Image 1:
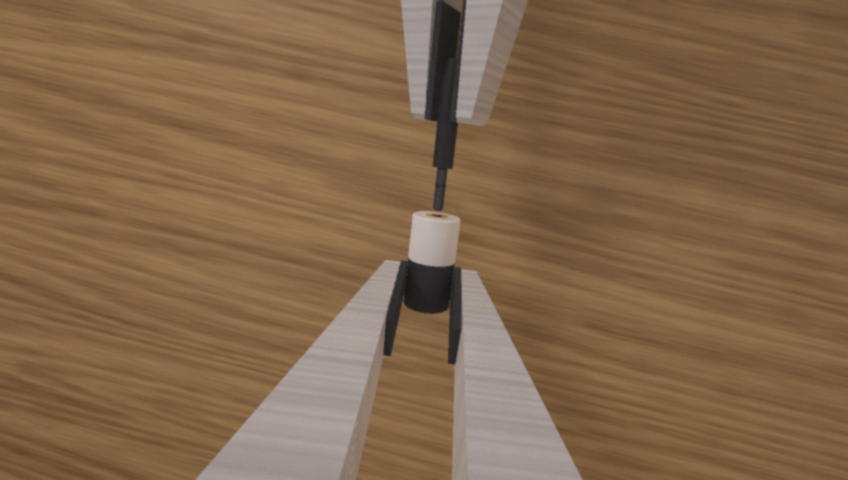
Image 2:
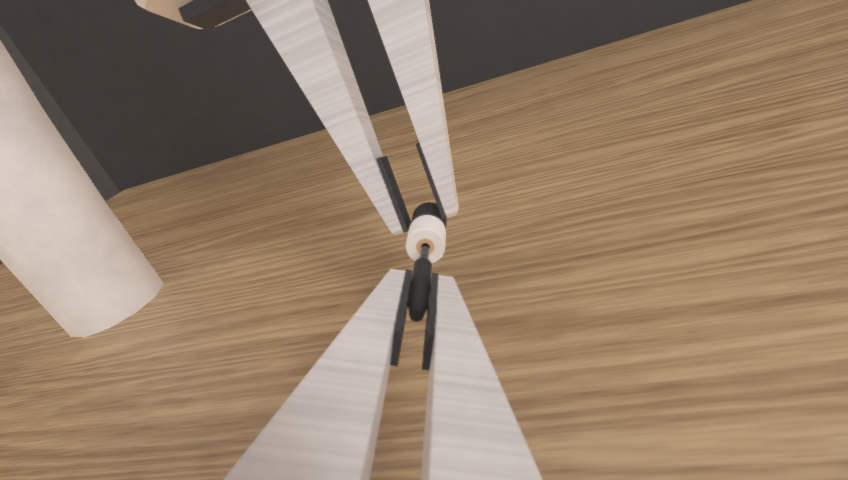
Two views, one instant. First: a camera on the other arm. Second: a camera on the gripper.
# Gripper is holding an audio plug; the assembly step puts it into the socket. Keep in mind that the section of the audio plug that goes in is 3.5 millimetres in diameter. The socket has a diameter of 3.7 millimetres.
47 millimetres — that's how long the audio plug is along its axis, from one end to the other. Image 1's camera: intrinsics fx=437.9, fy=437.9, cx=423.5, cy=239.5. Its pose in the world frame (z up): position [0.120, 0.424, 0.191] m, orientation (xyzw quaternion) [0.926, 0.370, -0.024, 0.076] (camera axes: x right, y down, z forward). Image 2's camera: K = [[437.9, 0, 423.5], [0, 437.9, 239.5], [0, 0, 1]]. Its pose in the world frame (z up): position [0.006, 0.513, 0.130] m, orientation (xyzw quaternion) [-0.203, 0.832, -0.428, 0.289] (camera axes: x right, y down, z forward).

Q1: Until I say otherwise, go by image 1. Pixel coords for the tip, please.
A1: x=437, y=210

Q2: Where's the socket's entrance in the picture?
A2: x=436, y=215

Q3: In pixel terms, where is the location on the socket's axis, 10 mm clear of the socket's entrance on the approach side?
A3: x=440, y=185

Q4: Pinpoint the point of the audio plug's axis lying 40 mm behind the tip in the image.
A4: x=452, y=82

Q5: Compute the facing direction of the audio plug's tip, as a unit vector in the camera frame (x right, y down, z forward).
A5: [-0.10, 0.97, 0.24]

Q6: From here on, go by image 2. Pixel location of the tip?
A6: x=425, y=249

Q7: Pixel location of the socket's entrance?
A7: x=425, y=247

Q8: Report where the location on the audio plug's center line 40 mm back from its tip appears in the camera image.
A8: x=418, y=303

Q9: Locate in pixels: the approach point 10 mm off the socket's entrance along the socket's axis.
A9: x=423, y=258

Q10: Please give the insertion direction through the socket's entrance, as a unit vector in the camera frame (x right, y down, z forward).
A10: [0.06, -0.41, 0.91]

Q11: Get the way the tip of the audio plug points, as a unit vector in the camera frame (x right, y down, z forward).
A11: [0.06, -0.41, 0.91]

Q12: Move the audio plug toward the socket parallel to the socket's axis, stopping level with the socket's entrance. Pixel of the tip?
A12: x=425, y=247

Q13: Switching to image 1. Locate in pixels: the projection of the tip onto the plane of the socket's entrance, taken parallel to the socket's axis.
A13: x=437, y=215

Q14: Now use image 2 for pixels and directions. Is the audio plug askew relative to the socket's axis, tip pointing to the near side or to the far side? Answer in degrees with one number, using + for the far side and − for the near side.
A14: 0

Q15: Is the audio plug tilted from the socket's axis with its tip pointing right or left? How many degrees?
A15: 0°

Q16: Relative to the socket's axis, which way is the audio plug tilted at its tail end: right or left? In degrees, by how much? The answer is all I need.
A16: 0°
